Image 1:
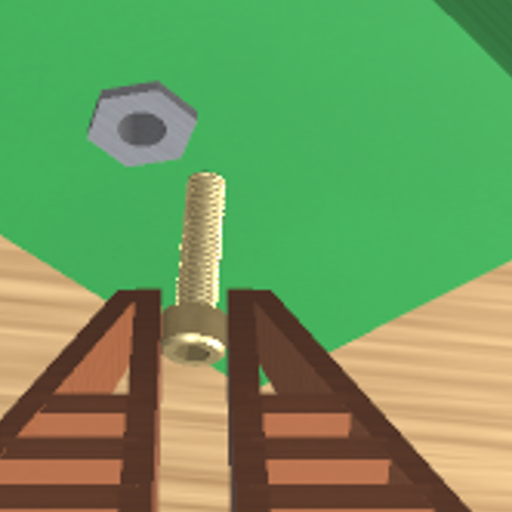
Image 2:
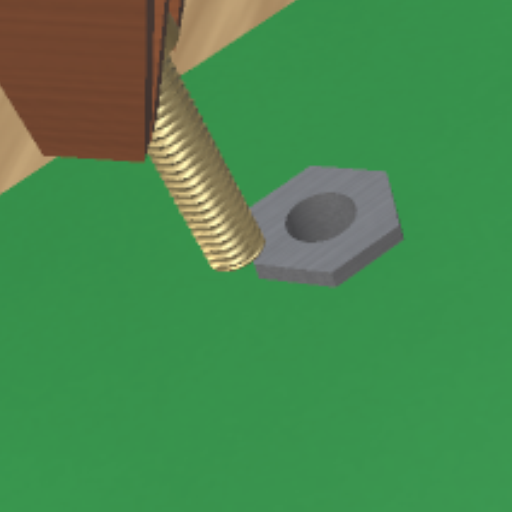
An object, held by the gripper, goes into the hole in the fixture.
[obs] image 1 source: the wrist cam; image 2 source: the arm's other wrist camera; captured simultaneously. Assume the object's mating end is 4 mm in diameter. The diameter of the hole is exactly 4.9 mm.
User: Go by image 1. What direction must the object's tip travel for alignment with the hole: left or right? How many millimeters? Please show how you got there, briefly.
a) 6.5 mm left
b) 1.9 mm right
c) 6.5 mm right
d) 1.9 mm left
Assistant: Leading end at (206, 181), hole at (141, 129)
Gap along the axis ≈ 3.5 mm
Pushed straight in, it lands at (206, 156)
Its miss has a component of 64.9 px right
Scale that way ≈ 9.91 px/mm
Offset = 64.9 / 9.91 = 6.5 mm
So: a
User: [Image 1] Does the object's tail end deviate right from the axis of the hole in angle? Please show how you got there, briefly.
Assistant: Leading end at (206, 181)
10 mm back along its center line: (199, 268)
If it were straight, that would be at (207, 259)
The difference has a component of 7.5 px left
At about 10.44 px/mm, that's 7.5 / 10.44 = 0.7 mm
Its tail end leans asin(0.7 / 10) = 4° that way, so its leading end points right
So: no
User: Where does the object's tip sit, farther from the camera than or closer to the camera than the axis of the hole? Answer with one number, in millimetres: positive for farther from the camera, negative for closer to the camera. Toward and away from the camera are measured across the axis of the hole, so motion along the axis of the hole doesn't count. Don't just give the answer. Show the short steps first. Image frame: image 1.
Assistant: Image 1: leading end at (206, 181), hole at (141, 129)
Image 2: leading end at (238, 252), hole at (320, 217)
Let g be the gap along the axis, d the offset away from image 1's camera, and s the offset to the right in image 1
s ≈ 6.6 mm
In image 1 it looks 5.0 mm out along the axis: 0.71 g + 0.7 d - 0.02 s = 5.0
In image 2 it looks -5.6 mm across the axis (right is positive): -0.95 d - 0.31 s = -5.6
Solving: g = 3.5 mm, d = 3.7 mm
So: +3.7
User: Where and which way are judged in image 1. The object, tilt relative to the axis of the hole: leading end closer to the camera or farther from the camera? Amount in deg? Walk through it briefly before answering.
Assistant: If it were straight, the object would be seen about 47° from end-on
It's seen about 56° from end-on
Its tail end leans 56 - 47 = 9° farther from the camera, so its leading end points closer to the camera
So: closer, 9°
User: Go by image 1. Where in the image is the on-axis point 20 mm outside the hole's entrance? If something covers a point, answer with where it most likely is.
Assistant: (136, 287)
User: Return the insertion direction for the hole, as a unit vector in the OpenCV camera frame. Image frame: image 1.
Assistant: [0.00, -0.75, 0.66]
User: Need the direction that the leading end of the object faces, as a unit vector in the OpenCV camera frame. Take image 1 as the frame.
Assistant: [0.08, -0.84, 0.53]
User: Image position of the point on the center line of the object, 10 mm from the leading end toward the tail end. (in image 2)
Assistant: (170, 128)
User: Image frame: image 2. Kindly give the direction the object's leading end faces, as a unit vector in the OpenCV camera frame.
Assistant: [0.42, 0.69, 0.59]
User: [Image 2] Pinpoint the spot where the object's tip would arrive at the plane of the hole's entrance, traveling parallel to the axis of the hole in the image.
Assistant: (252, 291)
